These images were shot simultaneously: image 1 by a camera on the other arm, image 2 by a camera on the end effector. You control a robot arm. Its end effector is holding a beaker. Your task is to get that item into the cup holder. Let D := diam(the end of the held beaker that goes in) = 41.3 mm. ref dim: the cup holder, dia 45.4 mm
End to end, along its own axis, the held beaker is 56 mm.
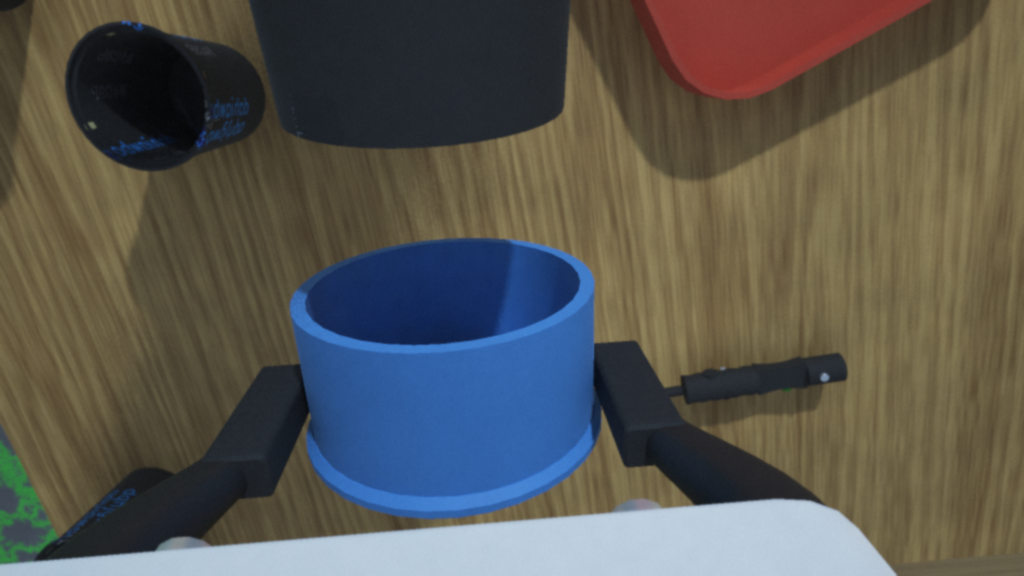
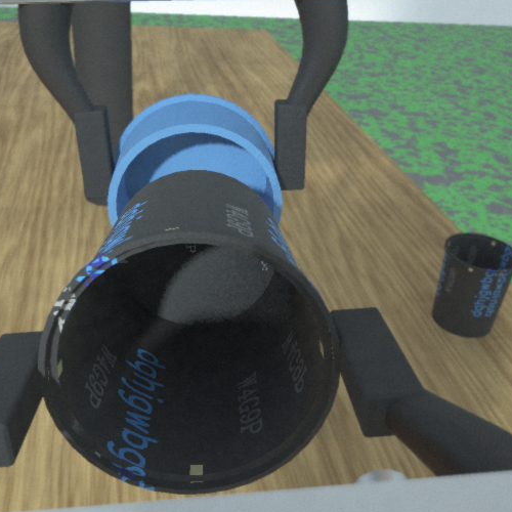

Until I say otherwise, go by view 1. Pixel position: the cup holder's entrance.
(445, 282)
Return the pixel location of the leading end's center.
(425, 107)
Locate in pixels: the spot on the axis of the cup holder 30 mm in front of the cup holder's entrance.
(428, 97)
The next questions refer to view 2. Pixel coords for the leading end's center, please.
(197, 251)
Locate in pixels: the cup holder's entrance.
(195, 208)
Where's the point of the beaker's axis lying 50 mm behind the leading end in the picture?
(192, 354)
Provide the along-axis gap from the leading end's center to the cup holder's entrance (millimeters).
28.7 mm
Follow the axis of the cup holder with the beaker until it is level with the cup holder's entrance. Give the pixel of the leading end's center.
(197, 204)
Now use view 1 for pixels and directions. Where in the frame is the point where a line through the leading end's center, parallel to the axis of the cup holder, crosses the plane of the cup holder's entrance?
(441, 285)
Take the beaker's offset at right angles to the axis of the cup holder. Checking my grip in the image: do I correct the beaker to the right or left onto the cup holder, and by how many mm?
Right, 0.6 mm
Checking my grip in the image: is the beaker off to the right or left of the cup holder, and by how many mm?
Left, 0.6 mm
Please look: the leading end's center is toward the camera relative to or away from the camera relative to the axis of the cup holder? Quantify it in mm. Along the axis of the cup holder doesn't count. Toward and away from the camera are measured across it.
Toward, 1.3 mm
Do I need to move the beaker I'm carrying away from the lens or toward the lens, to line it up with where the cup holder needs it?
I need to move it away from the lens.
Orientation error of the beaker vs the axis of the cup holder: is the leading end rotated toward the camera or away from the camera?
Away
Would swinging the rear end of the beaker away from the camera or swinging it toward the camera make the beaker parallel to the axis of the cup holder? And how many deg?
Away, 8°
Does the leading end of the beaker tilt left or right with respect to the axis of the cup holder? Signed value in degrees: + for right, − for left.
0
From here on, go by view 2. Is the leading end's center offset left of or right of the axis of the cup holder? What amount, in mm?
Right, 0.4 mm
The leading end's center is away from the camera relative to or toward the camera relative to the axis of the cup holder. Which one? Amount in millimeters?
Toward, 1.4 mm
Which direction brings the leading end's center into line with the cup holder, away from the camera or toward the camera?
Away
